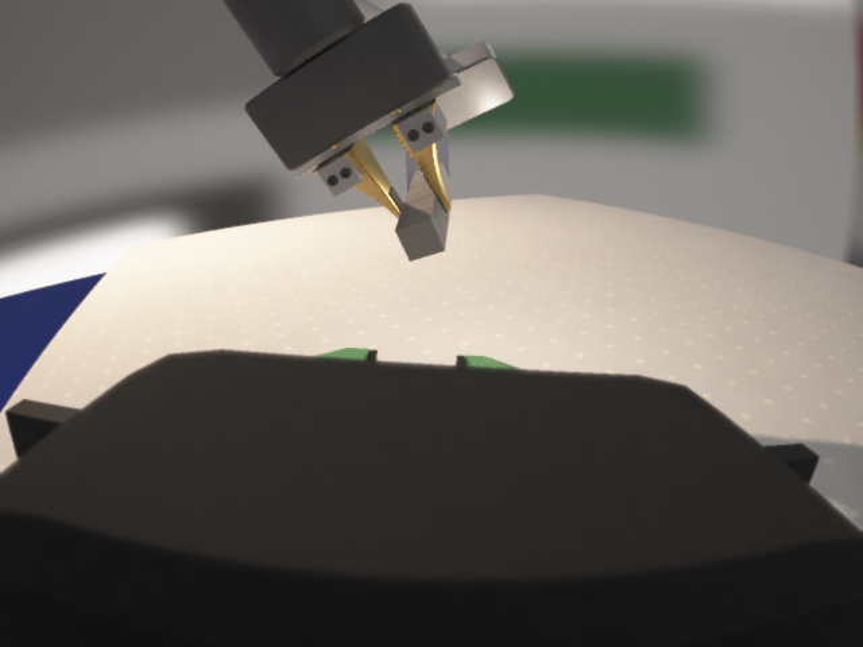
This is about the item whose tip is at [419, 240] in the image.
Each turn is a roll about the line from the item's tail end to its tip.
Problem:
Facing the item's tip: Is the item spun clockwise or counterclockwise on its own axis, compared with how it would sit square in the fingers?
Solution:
clockwise
